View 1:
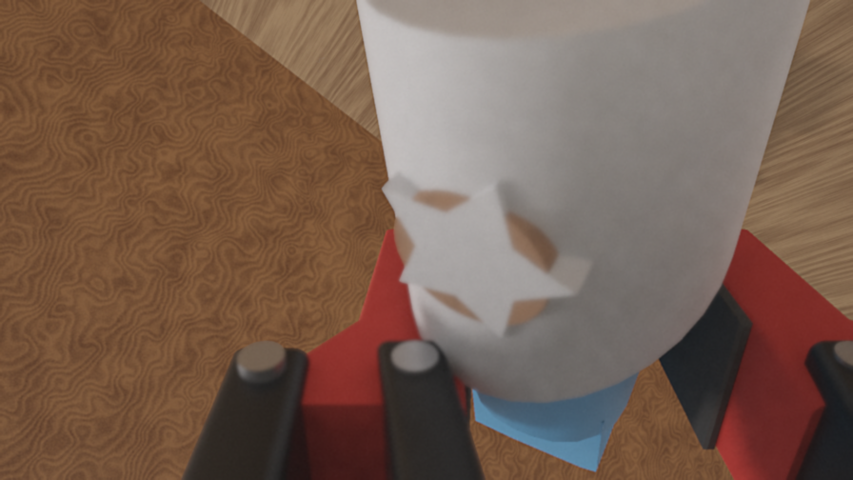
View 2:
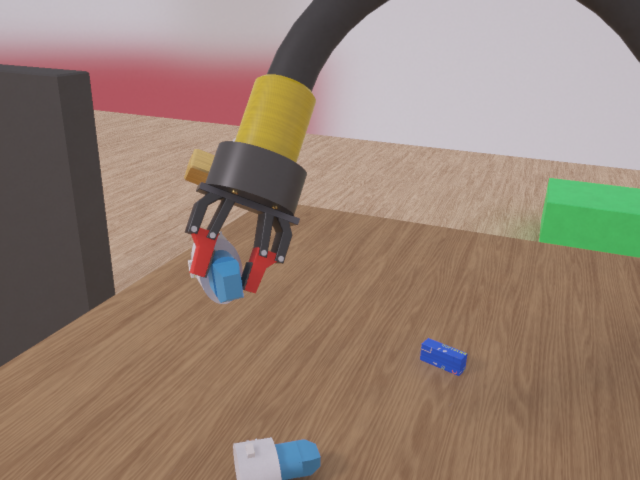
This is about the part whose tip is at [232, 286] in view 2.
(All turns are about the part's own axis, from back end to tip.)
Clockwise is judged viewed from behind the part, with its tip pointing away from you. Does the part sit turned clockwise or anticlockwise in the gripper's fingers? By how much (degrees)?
clockwise, 29°
